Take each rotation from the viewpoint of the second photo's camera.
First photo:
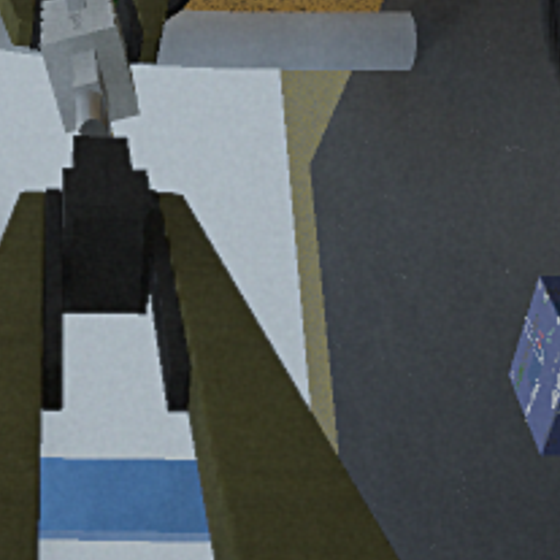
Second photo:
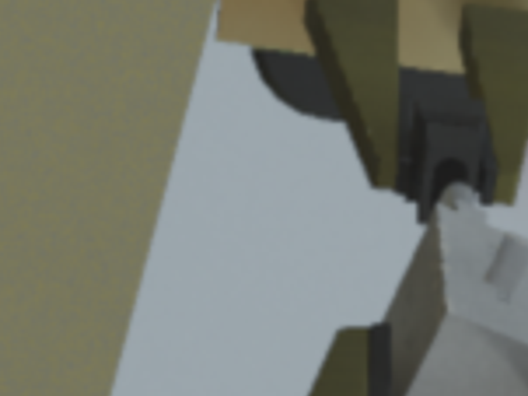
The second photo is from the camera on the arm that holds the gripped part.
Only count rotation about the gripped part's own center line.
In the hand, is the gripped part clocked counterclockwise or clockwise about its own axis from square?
Clockwise

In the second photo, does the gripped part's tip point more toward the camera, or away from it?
Away

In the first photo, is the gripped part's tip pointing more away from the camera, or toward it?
Toward

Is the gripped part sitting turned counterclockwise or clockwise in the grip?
Clockwise
